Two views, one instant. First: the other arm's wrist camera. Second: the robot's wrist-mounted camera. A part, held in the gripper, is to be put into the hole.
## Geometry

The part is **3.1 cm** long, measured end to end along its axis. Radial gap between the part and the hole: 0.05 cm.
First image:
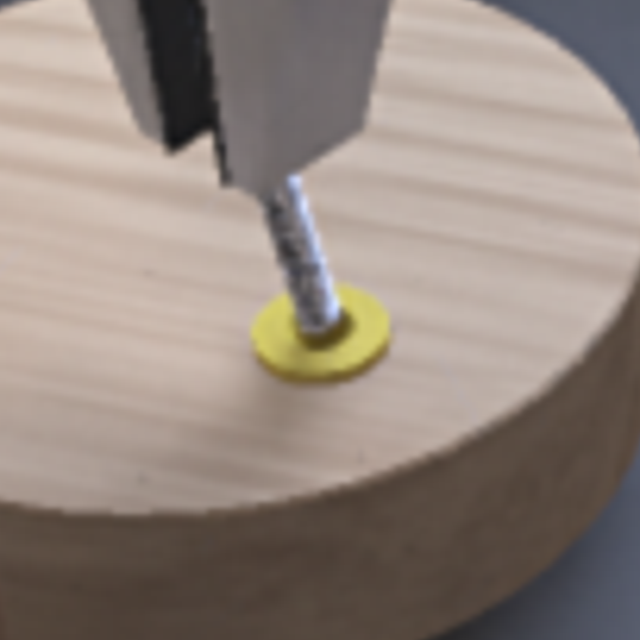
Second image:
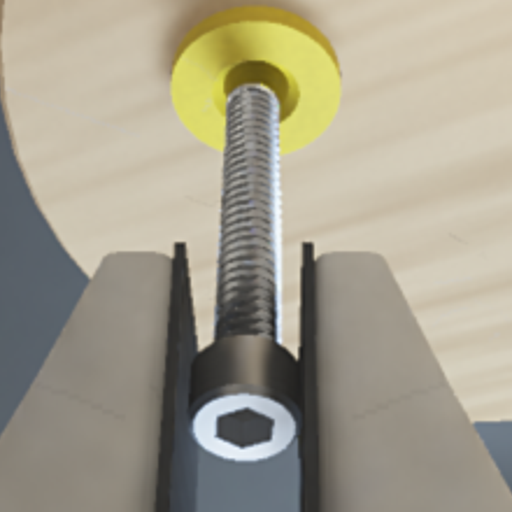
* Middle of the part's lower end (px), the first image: [319, 317]
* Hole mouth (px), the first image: [320, 327]
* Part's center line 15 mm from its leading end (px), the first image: [280, 198]
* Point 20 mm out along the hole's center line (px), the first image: [296, 147]
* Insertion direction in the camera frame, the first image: [0.01, 0.70, 0.71]
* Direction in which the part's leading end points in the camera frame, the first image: [0.12, 0.60, 0.79]
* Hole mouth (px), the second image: [256, 94]
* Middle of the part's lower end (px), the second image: [252, 106]
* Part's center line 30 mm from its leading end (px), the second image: [244, 417]
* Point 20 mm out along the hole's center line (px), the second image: [252, 311]
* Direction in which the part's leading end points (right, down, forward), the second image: [0.00, -0.78, 0.63]
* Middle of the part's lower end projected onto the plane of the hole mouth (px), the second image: [253, 92]
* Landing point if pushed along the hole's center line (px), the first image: [320, 329]

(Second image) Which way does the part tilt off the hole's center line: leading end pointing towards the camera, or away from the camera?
Away

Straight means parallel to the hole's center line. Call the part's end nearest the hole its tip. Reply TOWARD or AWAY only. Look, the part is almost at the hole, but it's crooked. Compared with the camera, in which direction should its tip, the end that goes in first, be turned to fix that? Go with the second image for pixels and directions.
TOWARD

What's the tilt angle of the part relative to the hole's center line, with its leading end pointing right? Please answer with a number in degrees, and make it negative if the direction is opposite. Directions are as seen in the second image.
0

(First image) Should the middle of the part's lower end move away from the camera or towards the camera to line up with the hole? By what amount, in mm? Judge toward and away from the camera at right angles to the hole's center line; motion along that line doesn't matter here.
Away, 0.3 mm

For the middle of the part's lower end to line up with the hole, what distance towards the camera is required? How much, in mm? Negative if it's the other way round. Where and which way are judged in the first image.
-0.3
